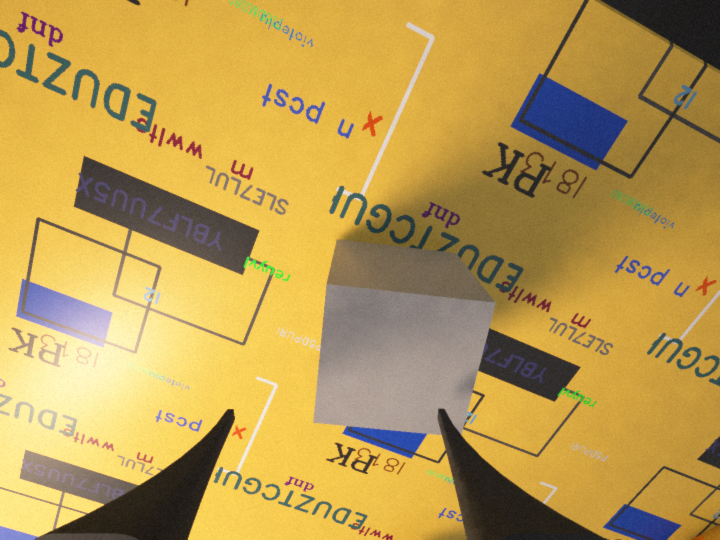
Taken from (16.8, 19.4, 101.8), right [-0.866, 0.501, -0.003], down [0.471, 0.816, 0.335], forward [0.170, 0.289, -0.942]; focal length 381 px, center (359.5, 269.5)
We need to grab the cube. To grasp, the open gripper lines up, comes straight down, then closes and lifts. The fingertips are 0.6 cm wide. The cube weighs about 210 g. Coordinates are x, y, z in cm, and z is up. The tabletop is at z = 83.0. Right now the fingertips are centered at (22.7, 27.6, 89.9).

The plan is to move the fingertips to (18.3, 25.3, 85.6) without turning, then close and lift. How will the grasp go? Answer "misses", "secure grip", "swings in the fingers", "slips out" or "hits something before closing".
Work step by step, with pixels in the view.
Open fingertips: (312, 272) and (484, 272)
Their height above the table: 2.6 cm
Way in: clear.
The fingers overlap it by 3.6 cm from their tips.
Width at the pads: 6.2 cm
Once gripped, the pads press on it head-on.
Weight: about 210 g
Center of mass: (392, 328), 2.9 cm horizontally from the middle of where it's gripped
The pads can hold that.
Answer: secure grip

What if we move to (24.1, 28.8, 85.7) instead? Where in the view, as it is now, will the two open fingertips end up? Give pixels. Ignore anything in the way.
(252, 384) and (406, 384)

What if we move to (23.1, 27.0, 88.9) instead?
(225, 389) and (417, 388)
